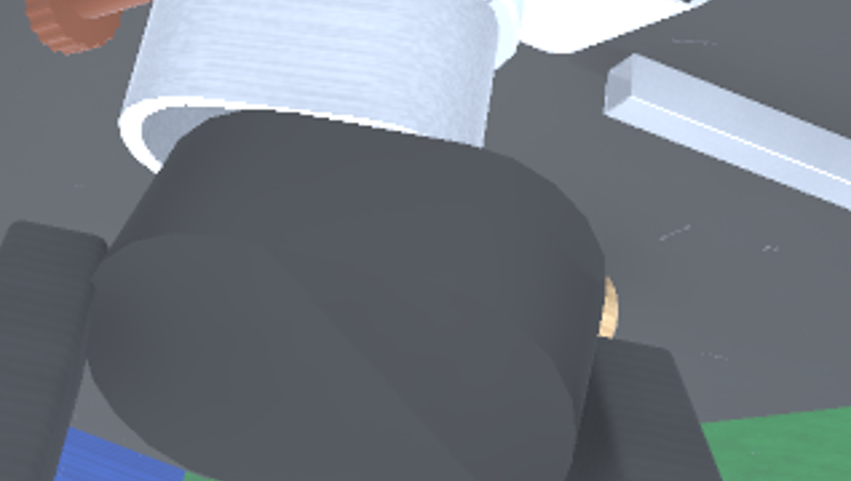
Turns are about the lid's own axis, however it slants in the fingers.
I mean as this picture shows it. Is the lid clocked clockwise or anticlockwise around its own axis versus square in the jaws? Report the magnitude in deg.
Anticlockwise, 12°
